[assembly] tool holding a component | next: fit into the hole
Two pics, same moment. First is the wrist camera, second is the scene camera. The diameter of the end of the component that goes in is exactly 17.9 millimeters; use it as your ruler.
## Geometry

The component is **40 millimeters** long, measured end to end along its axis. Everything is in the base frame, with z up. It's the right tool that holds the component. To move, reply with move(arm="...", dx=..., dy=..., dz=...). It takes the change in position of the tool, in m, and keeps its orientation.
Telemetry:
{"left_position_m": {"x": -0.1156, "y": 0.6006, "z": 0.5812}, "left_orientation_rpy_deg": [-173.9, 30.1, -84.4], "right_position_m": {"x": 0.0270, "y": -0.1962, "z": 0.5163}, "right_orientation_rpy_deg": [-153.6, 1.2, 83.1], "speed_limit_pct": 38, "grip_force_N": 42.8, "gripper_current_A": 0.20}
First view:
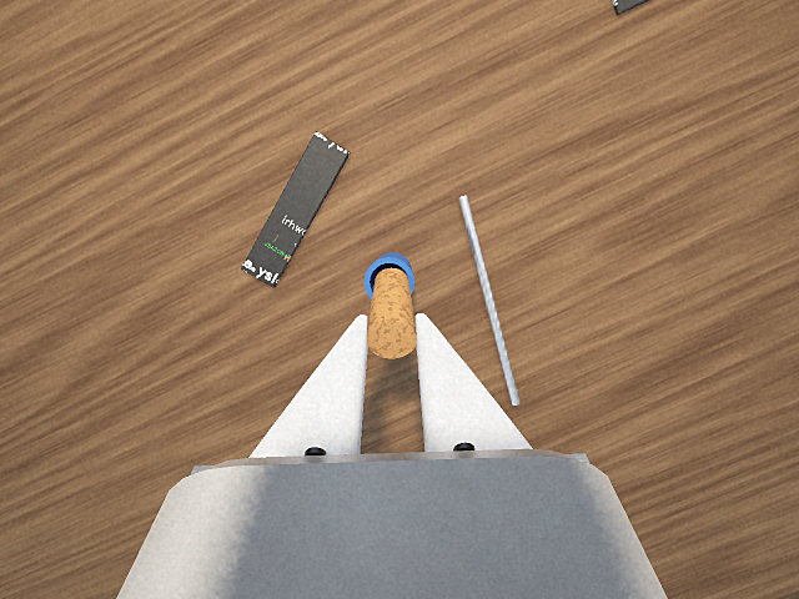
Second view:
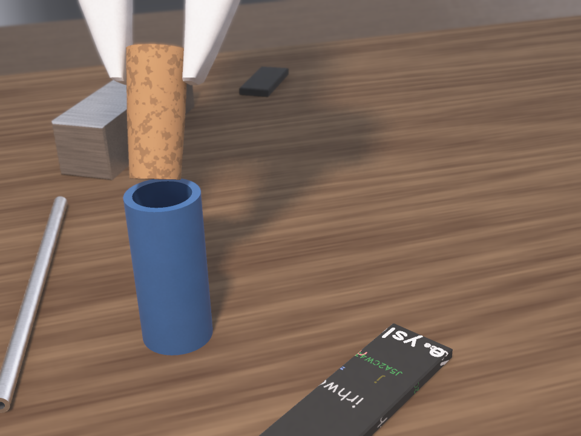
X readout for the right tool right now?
0.0270 m
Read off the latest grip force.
42.8 N
